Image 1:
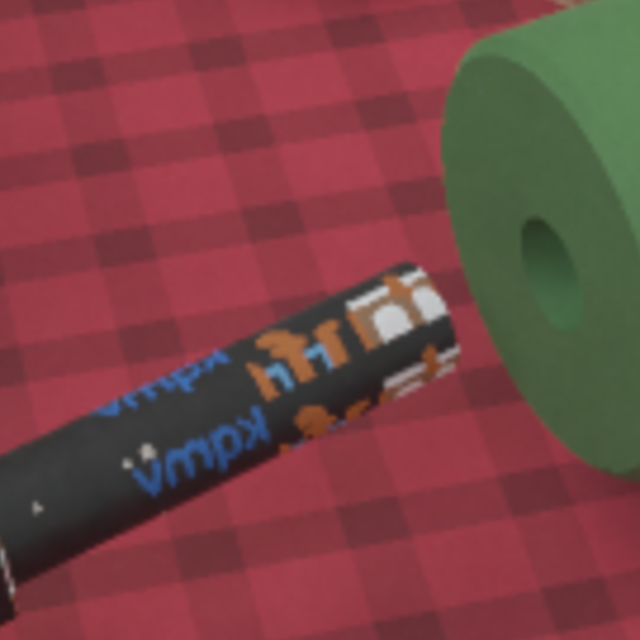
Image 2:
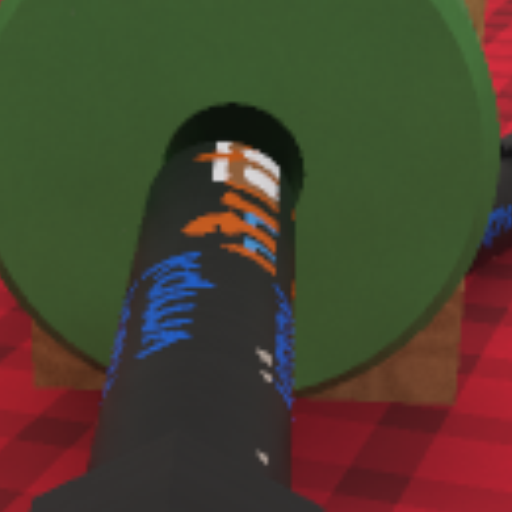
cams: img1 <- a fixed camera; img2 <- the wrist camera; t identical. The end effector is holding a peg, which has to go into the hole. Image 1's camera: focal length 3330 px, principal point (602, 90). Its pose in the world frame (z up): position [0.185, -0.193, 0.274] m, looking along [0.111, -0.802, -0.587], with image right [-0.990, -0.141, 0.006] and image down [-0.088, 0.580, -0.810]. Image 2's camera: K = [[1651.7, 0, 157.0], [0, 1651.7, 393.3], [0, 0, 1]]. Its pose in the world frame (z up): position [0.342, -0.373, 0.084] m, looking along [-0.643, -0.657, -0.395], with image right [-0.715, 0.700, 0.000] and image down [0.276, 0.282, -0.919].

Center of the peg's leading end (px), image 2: (220, 212)
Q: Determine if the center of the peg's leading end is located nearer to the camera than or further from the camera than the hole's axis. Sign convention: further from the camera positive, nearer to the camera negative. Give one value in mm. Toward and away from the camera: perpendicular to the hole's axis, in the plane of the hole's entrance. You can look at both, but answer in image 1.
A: -0.5
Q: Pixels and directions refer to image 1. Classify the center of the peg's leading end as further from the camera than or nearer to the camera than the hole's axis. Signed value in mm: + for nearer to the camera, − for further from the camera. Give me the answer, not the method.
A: 0.5
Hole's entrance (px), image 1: (551, 275)
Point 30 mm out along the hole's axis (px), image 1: (311, 366)
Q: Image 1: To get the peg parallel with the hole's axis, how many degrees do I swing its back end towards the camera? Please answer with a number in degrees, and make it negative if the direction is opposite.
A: 3
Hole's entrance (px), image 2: (232, 173)
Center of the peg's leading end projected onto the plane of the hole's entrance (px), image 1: (551, 268)
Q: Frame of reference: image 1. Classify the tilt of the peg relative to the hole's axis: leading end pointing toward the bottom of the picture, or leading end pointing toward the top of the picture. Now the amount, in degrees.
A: Up, 5°
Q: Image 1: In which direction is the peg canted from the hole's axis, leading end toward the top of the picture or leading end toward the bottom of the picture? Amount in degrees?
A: Up, 5°
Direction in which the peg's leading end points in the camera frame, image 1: [0.84, -0.39, 0.39]
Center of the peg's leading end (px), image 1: (428, 315)
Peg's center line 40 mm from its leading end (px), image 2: (193, 445)
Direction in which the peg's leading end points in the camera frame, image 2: [0.08, -0.48, 0.87]
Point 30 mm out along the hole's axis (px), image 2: (208, 276)
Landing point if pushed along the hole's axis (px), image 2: (232, 164)
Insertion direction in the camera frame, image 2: [0.11, -0.39, 0.91]
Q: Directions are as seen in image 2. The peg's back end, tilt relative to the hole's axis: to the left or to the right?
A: Right
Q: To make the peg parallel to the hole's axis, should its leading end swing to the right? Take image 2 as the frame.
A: Yes
